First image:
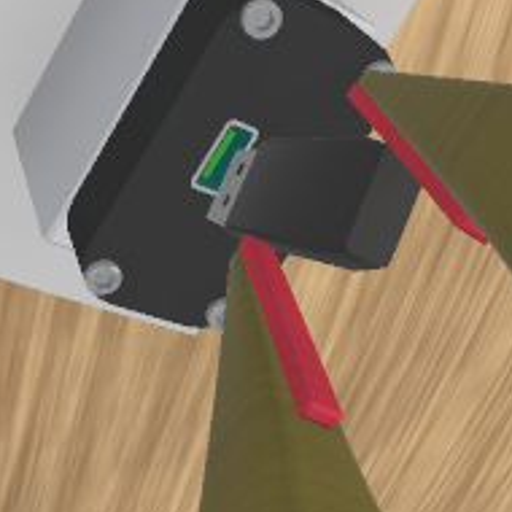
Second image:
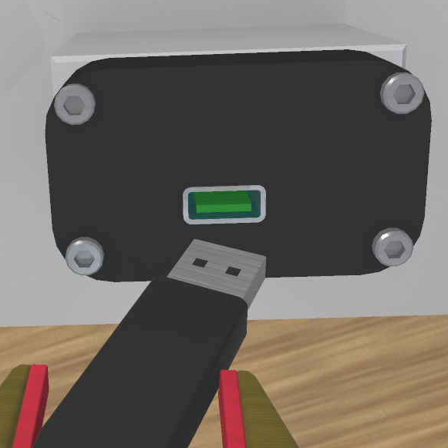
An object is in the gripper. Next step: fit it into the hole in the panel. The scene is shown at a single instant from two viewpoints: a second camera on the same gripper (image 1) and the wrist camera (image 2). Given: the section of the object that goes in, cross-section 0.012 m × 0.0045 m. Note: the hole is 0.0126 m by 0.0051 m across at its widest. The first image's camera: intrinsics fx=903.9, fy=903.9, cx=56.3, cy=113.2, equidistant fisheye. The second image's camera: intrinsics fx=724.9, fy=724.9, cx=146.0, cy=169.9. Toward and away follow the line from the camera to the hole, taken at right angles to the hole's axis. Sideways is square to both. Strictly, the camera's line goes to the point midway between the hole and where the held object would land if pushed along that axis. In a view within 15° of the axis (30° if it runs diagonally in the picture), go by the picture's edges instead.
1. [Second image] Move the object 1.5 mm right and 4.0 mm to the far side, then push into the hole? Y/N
No. That move goes the wrong way. Tilt the object's back end 28° right and 7° to the near side, pivoting on its tip. Twist it 3° counterclockwise, as seen from its back end. Shift the object 1.5 mm right and 4.0 mm to the near side. Then slide it straight in.
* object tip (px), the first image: (232, 189)
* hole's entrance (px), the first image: (224, 158)
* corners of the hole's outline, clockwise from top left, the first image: (231, 123), (254, 133), (217, 192), (194, 183)
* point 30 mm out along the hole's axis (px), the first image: (291, 259)
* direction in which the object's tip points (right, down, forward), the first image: [-0.16, 0.04, 0.99]
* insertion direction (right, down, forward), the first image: [-0.17, -0.45, 0.88]
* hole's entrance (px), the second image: (224, 204)
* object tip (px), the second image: (229, 258)
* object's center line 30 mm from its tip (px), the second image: (146, 390)
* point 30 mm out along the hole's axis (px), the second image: (244, 277)
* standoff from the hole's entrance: 13.5 mm
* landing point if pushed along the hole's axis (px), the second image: (221, 227)
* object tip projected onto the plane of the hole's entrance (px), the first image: (206, 148)

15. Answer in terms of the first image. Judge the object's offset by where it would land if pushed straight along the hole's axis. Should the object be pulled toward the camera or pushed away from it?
pushed
